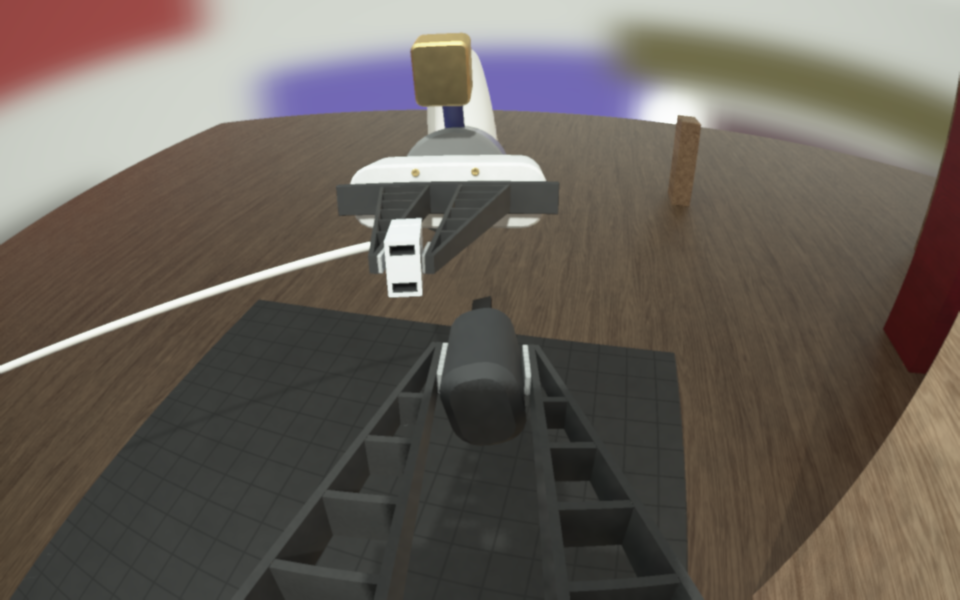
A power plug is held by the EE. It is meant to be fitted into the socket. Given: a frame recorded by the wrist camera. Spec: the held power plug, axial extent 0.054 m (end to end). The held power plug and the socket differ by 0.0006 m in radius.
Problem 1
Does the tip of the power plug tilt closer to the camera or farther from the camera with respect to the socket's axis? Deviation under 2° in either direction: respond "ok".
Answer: ok

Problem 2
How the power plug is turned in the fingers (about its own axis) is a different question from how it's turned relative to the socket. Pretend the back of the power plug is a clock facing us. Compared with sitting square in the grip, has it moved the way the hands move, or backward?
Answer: It has moved backward, 16.2°.

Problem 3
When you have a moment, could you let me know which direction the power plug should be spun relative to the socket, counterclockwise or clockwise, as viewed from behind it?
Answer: Clockwise

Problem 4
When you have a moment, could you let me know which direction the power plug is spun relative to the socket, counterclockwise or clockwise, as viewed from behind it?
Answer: Counterclockwise

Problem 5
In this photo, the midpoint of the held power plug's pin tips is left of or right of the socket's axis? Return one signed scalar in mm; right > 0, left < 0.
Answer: 26

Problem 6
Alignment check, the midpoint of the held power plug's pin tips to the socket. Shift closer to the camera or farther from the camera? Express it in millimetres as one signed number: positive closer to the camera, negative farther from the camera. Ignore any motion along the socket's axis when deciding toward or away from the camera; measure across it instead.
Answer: 18

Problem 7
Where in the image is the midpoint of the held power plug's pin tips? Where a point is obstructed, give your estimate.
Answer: (487, 316)

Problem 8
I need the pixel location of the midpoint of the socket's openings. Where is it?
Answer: (403, 269)

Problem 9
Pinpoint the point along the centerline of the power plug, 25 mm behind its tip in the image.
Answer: (485, 352)

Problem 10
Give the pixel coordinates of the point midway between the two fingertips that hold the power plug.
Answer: (485, 353)

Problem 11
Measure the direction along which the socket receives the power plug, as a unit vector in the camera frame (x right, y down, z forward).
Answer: [-0.09, -0.39, 0.92]

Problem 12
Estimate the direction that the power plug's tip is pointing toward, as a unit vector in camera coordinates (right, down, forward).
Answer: [0.03, -0.39, 0.92]

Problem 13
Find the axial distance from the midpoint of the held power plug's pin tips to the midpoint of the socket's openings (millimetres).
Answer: 1

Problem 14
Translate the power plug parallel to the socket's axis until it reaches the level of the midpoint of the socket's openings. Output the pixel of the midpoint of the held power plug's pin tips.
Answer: (487, 315)

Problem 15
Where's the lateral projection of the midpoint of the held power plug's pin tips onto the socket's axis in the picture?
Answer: (403, 269)
